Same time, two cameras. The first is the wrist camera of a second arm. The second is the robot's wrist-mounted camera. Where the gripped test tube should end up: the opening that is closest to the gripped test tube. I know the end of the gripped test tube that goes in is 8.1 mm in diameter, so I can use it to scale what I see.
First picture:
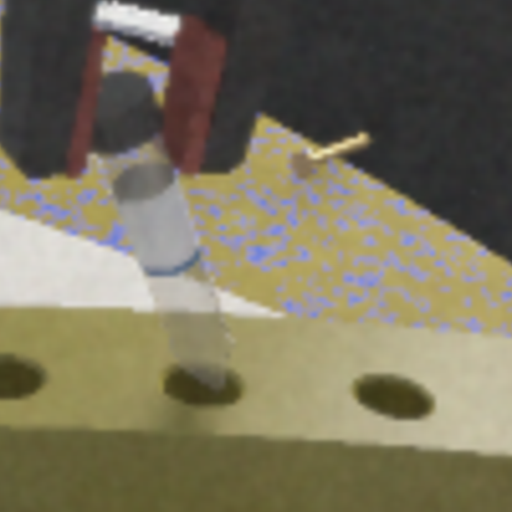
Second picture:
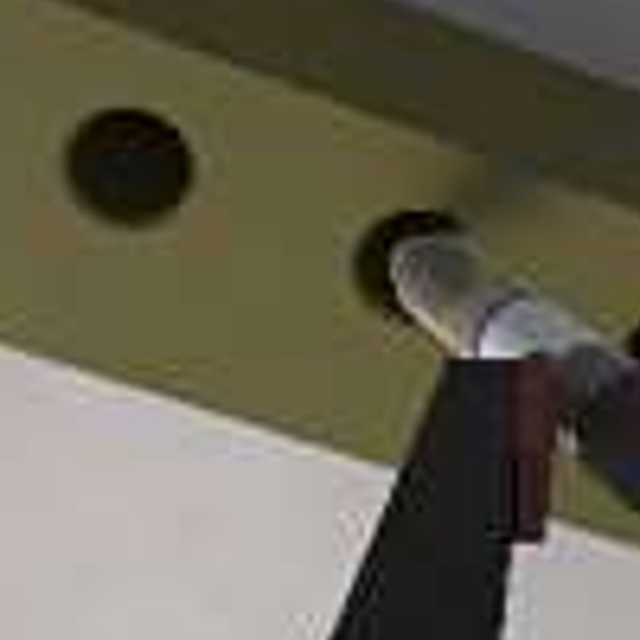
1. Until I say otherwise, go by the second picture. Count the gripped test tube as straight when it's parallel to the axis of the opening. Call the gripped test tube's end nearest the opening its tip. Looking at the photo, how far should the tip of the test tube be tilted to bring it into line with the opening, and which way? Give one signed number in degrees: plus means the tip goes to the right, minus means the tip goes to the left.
24°
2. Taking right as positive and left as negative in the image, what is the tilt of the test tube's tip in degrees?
-24°
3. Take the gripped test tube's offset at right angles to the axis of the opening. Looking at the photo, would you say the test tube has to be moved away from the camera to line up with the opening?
Yes
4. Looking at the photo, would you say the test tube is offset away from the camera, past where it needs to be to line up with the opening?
No
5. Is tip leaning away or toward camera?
away
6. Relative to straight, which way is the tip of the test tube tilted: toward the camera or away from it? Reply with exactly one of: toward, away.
away
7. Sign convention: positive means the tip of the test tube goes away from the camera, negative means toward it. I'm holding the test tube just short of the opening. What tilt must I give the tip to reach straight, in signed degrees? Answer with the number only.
-6
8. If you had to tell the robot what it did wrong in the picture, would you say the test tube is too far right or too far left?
I'd say it's too far left.
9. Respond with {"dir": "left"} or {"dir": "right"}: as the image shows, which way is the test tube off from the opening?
{"dir": "left"}
